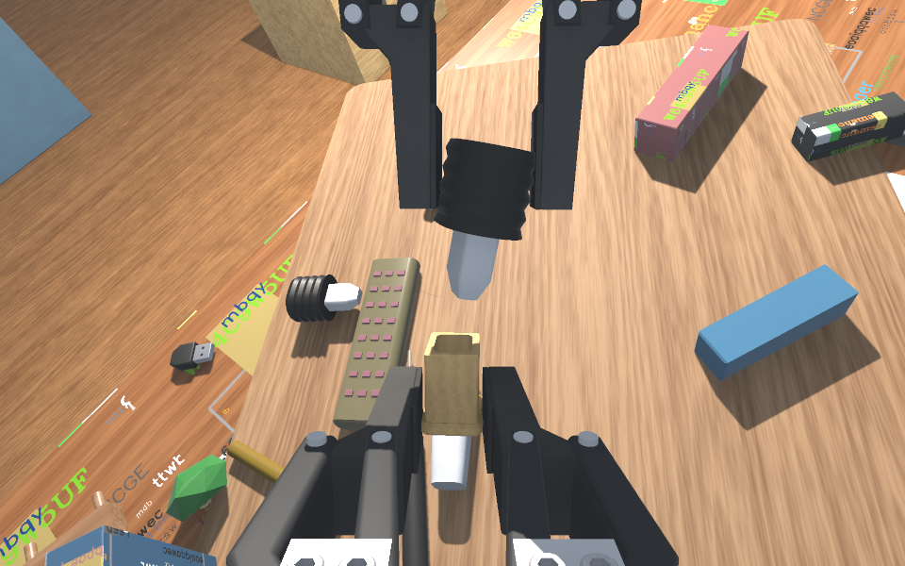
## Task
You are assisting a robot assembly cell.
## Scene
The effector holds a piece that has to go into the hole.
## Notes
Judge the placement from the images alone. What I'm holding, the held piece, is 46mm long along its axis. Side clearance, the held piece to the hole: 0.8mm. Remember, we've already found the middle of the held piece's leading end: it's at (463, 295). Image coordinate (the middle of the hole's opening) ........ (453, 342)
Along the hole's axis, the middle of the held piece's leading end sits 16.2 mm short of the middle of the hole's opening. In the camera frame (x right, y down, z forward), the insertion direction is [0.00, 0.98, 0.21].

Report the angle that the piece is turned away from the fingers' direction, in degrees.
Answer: 10°
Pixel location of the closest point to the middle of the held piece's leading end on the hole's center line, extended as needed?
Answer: (453, 293)
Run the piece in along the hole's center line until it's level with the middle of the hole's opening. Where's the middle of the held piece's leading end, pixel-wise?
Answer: (463, 345)
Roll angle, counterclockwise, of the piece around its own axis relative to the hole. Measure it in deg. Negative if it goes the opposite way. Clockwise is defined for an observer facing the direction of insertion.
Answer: 19
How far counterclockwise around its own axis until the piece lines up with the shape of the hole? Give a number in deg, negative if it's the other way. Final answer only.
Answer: -19
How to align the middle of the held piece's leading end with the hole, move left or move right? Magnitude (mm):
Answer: Left, 3.2 mm
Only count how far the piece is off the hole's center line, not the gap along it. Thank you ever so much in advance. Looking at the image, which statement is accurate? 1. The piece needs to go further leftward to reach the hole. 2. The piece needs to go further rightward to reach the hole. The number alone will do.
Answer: 1
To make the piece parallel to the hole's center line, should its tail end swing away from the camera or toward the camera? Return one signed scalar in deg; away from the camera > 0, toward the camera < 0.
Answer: 1
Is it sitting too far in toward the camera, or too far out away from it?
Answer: Too far in toward the camera
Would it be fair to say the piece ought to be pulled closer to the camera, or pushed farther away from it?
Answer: pushed
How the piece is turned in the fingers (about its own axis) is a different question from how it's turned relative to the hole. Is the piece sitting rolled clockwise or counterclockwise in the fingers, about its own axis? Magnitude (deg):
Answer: Counterclockwise, 19°
